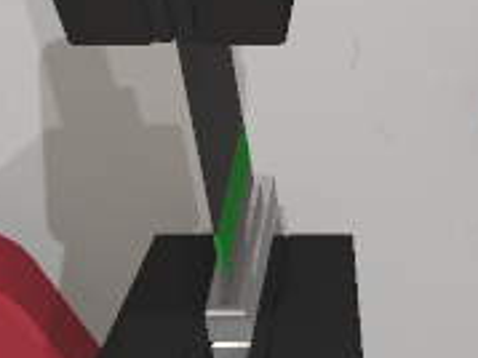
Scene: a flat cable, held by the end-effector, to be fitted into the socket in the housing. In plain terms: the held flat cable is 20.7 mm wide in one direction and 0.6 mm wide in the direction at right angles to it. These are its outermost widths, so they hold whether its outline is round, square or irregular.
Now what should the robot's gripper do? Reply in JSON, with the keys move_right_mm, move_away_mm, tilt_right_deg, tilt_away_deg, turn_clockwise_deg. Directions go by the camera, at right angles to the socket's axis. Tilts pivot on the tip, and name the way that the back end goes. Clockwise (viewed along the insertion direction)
{"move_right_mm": 0.0, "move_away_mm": 0.0, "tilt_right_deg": 0, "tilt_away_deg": 0, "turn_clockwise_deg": 0}
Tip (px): [240, 236]
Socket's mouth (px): [240, 238]
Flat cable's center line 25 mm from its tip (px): [210, 70]
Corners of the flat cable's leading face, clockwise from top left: [248, 182], [253, 182], [230, 295], [225, 295]
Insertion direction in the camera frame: [0.00, 0.73, 0.68]
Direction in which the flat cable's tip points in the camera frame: [0.00, 0.73, 0.68]
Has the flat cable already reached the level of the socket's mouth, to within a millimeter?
Yes
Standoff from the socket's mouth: 0.5 mm
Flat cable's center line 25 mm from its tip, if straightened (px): [210, 70]
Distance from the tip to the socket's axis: 0.0 mm
